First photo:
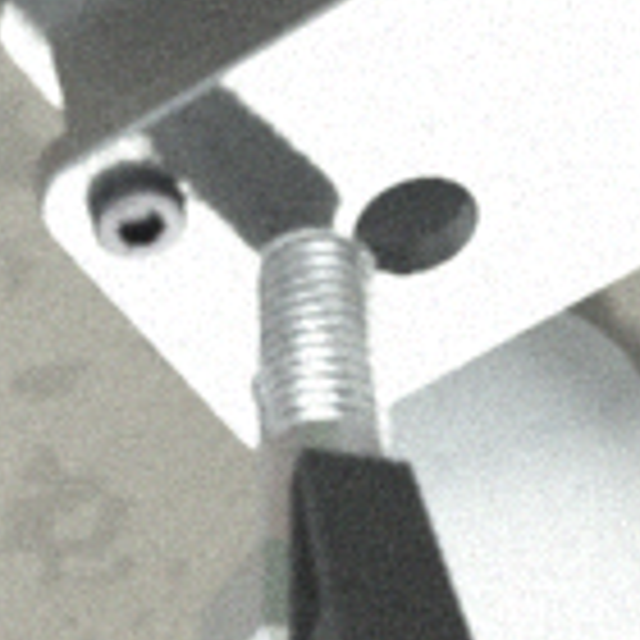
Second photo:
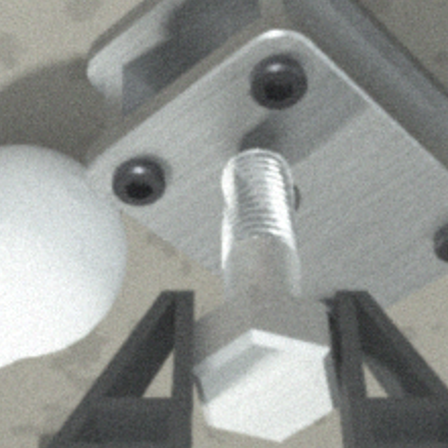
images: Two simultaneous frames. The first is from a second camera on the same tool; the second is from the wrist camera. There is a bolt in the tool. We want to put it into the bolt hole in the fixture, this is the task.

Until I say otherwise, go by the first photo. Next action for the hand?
Swing the bolt's tail end 11° to the right, pivoting on its tip. Shift the bolt 7 mm to the right and 2 mm further from the camera. Then guide it straight in.
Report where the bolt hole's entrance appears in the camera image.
(416,226)
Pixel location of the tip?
(315,270)
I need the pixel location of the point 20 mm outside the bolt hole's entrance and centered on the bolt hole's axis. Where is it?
(493,444)
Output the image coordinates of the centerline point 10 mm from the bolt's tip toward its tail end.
(318,384)
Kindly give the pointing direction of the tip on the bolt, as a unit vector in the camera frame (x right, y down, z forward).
[0.00, -0.78, 0.63]
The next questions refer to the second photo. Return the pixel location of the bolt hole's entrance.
(264,201)
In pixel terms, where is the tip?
(257,176)
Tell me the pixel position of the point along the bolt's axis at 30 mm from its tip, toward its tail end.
(265,359)
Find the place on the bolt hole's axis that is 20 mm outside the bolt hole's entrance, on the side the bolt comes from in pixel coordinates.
(282,333)
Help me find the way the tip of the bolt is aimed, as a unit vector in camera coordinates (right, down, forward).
[0.00, -0.62, 0.78]
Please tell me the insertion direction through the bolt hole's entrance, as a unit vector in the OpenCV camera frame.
[-0.07, -0.75, 0.66]
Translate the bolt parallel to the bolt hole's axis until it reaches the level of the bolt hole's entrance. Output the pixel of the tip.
(255,158)
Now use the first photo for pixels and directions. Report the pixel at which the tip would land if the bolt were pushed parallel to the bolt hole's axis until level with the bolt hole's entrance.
(305,238)
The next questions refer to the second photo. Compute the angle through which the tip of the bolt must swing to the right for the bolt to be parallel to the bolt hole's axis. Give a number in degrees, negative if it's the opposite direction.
-3
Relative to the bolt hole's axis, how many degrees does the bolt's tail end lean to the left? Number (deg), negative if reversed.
3
